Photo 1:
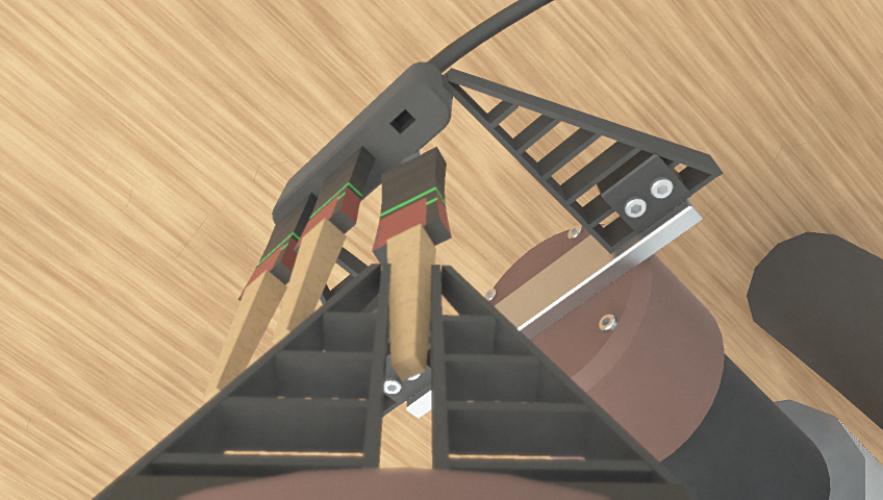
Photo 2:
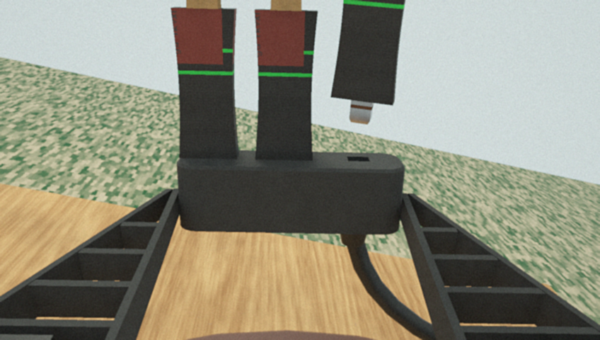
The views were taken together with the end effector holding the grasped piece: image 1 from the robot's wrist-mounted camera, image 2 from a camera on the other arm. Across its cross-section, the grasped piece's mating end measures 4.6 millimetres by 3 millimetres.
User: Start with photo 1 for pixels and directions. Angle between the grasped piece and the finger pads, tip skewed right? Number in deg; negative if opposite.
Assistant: 0

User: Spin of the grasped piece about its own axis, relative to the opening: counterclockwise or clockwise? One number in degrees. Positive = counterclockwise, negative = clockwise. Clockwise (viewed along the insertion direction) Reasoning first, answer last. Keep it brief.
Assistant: Across its tip, its midline runs from [406, 163] to [421, 156]
Matched to the opening, that would run from [408, 165] to [420, 154]
So it's rolled about 15° clockwise
Answer: -15

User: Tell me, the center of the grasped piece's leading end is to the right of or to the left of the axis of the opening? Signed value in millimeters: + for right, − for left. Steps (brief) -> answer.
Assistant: Tip at [414, 159], opening at [402, 121]
Gap along the axis ≈ 10.4 mm
Pushed straight in, it lands at [417, 142]
Its miss has a component of 18.7 px right
Scale that way ≈ 4.41 px/mm
Offset = 18.7 / 4.41 = 4.2 mm
Answer: 4.2

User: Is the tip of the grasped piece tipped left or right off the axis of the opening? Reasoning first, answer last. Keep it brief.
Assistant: Tip at [414, 159]
50 mm back along its center line: [410, 279]
If it were straight, that would be at [391, 280]
The difference has a component of 18.5 px right
At about 6.27 px/mm, that's 18.5 / 6.27 = 3.0 mm
Its tail end leans asin(3.0 / 50) = 3° that way, so its tip points left
Answer: left

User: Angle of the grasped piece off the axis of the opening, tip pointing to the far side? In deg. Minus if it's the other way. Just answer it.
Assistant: 1

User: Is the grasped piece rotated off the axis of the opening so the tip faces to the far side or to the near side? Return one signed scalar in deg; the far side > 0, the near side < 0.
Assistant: 1

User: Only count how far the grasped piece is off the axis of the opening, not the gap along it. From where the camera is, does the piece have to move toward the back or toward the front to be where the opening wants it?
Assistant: front

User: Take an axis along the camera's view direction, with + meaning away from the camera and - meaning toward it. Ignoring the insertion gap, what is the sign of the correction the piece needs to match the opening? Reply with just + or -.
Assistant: -

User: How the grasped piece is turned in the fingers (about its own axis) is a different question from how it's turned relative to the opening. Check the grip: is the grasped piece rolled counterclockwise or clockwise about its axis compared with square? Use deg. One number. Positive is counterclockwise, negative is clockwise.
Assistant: 30

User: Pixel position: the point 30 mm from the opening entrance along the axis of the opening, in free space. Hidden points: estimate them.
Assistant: [389, 175]

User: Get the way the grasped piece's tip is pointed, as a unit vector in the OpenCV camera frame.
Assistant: [-0.02, -0.49, 0.87]

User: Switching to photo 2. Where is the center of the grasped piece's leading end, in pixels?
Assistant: [359, 122]

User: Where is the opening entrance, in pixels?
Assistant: [358, 158]

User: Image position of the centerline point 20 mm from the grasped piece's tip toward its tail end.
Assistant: [371, 28]

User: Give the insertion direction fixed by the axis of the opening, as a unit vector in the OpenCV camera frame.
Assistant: [-0.02, 0.94, 0.34]

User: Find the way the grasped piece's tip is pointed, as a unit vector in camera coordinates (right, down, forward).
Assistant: [-0.07, 0.92, 0.37]

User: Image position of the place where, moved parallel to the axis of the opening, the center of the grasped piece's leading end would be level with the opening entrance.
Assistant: [357, 166]
